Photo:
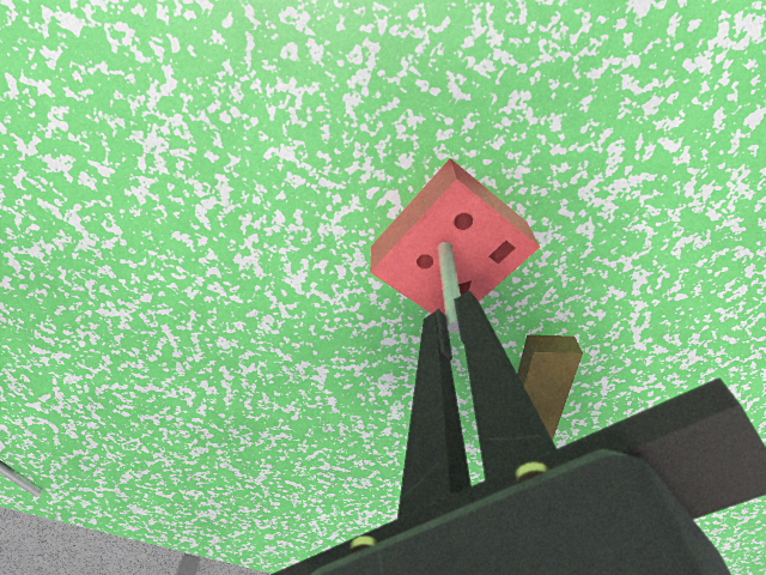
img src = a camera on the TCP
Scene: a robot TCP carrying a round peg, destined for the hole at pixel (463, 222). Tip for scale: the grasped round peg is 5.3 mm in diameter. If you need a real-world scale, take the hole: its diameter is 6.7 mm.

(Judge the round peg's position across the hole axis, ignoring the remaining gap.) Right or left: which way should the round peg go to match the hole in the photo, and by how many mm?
Right, 8.6 mm
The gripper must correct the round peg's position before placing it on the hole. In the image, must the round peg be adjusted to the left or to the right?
To the right
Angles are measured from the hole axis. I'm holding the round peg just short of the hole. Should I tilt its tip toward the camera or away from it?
Away from the camera.
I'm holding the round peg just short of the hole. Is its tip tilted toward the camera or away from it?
Toward the camera.
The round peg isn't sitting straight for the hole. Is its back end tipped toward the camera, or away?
Away
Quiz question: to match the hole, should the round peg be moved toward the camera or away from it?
Toward it
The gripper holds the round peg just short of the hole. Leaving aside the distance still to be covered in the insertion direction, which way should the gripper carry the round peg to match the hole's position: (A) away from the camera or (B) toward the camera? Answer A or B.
B
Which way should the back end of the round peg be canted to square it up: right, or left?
It should be canted right.
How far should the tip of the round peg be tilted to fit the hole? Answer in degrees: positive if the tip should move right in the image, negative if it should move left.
-2°
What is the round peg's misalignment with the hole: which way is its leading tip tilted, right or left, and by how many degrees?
Right, 2 degrees
